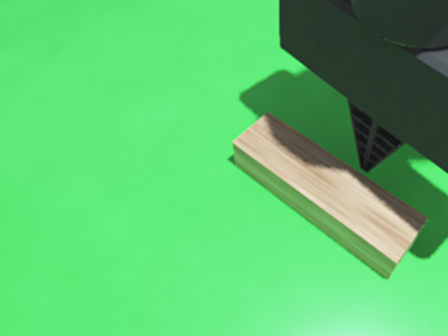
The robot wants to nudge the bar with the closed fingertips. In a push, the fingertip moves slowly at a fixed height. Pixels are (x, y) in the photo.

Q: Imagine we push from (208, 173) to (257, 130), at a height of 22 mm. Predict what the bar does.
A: It slides, and turns clockwise by about 20° (seen from above).
